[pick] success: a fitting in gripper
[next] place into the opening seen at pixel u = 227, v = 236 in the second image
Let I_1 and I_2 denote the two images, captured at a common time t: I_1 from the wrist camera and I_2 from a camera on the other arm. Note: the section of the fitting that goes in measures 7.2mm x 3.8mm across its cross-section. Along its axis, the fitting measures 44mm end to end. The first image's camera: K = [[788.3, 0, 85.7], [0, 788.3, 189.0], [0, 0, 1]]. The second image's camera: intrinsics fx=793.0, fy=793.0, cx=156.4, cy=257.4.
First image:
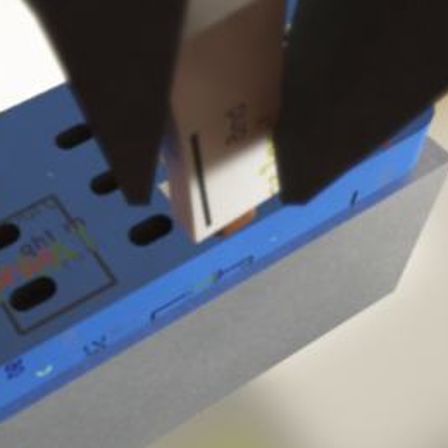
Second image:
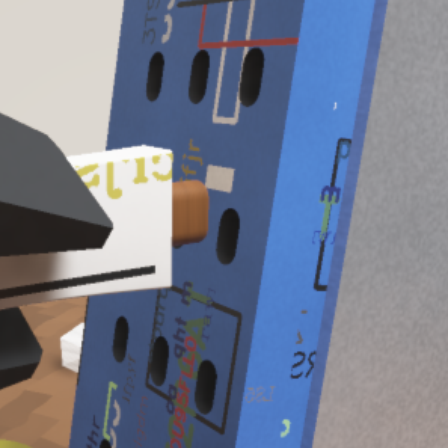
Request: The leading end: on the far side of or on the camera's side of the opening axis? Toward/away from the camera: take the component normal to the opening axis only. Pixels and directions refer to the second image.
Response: camera's side
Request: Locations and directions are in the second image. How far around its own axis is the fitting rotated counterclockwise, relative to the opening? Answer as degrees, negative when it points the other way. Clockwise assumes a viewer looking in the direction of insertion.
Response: -1
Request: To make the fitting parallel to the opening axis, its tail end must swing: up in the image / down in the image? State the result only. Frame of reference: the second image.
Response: up
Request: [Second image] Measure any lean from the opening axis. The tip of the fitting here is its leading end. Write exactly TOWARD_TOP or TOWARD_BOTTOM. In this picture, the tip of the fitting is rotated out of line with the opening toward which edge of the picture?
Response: TOWARD_TOP
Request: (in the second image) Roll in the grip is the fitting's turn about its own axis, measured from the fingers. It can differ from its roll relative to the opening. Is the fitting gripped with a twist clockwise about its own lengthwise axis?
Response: no
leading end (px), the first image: x=231, y=219
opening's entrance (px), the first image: x=150, y=229
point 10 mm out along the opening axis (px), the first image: x=149, y=193
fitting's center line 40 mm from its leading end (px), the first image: x=210, y=24
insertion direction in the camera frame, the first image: [0.08, 0.61, 0.79]
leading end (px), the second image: x=199, y=211
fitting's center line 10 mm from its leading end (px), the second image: x=124, y=220
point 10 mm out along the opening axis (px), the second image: x=169, y=232
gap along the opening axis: 16 mm
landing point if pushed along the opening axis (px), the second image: x=300, y=219
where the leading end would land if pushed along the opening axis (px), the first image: x=224, y=277
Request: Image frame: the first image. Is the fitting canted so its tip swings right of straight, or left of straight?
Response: Right
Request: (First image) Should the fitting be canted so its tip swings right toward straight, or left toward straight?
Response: Left
